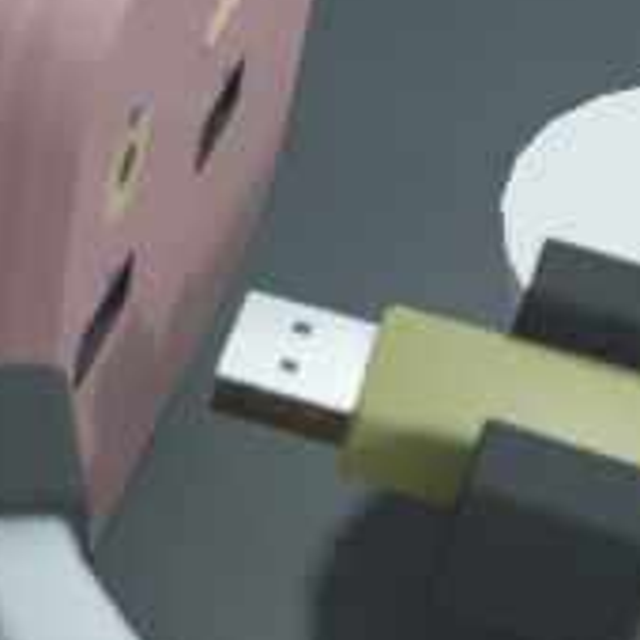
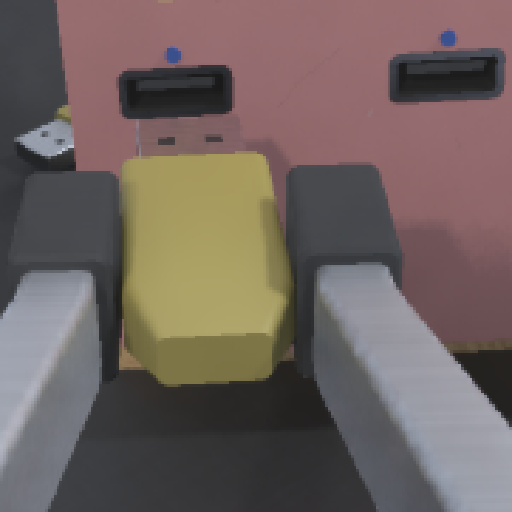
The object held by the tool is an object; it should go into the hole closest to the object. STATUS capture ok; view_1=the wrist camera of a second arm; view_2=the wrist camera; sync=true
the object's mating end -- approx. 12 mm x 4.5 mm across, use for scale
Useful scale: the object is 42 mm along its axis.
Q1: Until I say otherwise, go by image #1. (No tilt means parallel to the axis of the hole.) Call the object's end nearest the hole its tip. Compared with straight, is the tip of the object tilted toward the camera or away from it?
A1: The tip is tilted 2° toward the camera.
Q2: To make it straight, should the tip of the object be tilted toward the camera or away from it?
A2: The tip should be tilted 2° away from the camera.
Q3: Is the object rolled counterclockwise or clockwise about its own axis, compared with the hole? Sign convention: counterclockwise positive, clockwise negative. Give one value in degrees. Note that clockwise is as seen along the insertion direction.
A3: -2
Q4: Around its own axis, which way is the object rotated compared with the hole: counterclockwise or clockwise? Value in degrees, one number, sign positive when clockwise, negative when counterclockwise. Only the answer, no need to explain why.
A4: 2
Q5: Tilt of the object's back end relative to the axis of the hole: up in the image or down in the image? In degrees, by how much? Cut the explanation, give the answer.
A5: up, 2°
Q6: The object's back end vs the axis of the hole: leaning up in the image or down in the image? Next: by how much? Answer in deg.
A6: up, 2°
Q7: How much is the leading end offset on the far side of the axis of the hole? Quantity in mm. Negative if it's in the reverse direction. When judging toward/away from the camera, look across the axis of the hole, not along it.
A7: 1.2
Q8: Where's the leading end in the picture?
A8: [227, 347]
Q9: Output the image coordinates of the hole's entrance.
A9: [104, 319]
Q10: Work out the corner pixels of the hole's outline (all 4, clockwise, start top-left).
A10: [130, 258], [124, 297], [77, 382], [82, 342]
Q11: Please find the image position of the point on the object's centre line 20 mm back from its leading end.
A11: [455, 413]
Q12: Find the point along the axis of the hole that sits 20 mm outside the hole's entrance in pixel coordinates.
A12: [322, 391]
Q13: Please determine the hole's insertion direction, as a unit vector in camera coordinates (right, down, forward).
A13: [-0.90, -0.31, 0.30]
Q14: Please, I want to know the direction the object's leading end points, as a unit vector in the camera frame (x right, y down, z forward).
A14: [-0.92, -0.28, 0.26]
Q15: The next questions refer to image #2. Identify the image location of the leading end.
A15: [188, 134]
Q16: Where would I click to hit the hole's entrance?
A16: [175, 92]
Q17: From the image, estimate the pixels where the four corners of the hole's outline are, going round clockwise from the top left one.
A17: [125, 78], [224, 72], [225, 106], [128, 112]
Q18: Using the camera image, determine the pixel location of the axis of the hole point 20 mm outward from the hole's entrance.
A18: [174, 172]
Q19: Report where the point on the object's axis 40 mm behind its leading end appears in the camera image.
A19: [212, 344]
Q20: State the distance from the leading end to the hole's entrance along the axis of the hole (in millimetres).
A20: 11.0 mm
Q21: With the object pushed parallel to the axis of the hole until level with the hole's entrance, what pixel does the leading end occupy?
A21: [188, 92]
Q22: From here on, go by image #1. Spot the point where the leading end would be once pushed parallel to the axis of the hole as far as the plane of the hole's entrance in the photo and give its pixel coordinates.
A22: [110, 309]
